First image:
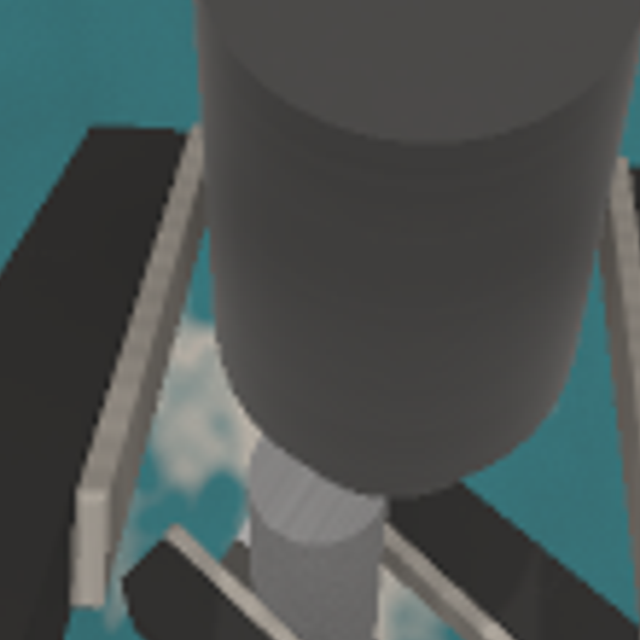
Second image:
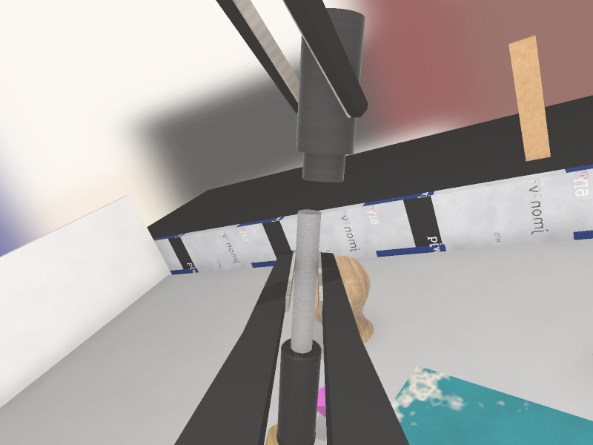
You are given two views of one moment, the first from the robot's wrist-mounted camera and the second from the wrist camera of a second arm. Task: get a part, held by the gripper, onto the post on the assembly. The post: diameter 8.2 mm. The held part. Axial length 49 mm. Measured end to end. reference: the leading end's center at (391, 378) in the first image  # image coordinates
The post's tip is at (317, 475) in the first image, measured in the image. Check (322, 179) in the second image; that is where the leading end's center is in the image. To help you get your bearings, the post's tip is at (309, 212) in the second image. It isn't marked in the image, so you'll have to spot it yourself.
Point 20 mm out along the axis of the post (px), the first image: (320, 346)
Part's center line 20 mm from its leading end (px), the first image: (402, 228)
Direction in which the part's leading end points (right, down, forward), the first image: [-0.02, 0.51, 0.86]
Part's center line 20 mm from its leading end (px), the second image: (326, 118)
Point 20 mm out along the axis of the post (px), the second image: (313, 154)
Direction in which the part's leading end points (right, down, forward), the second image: [-0.05, 0.97, 0.25]
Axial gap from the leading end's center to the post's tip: 11.9 mm
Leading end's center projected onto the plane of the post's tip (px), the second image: (320, 213)
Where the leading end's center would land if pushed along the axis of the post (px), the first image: (386, 452)

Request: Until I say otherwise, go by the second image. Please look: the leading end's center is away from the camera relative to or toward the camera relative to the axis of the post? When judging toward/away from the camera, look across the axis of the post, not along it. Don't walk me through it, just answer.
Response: Toward

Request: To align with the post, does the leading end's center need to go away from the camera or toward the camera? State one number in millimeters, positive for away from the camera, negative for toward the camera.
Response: 1.8

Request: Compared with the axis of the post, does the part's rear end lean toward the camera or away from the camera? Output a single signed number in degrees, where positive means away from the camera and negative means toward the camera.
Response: 0
